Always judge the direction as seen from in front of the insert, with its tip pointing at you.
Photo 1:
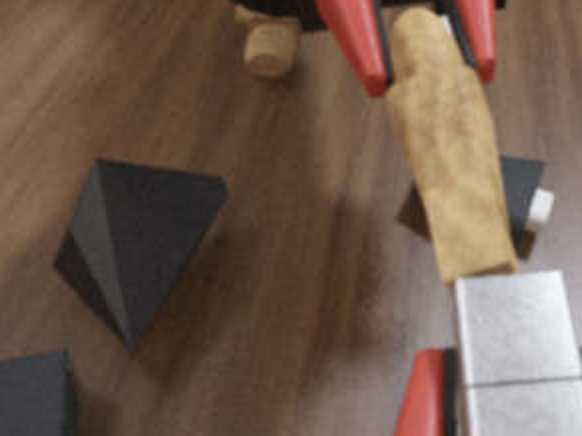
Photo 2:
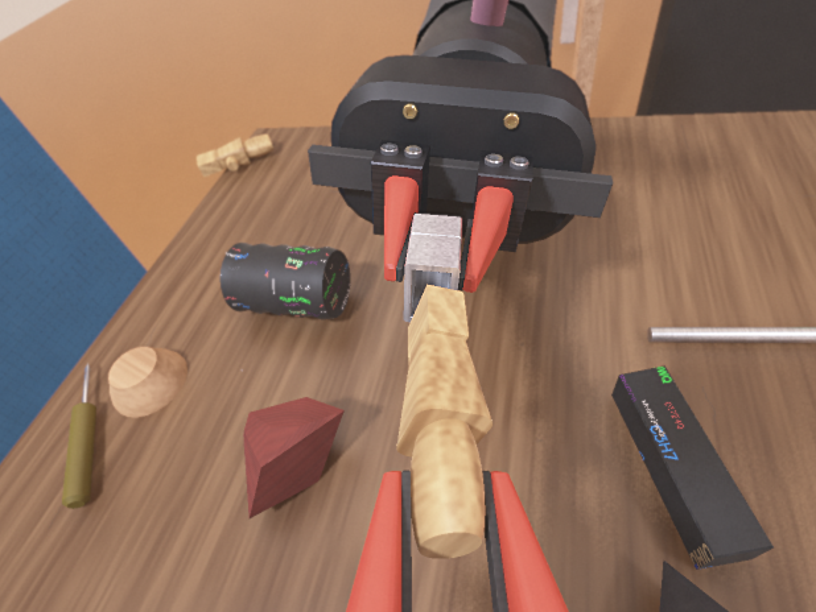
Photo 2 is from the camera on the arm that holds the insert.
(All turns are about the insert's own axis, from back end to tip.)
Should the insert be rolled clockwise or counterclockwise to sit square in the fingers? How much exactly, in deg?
15.2° clockwise

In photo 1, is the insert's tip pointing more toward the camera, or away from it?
Toward
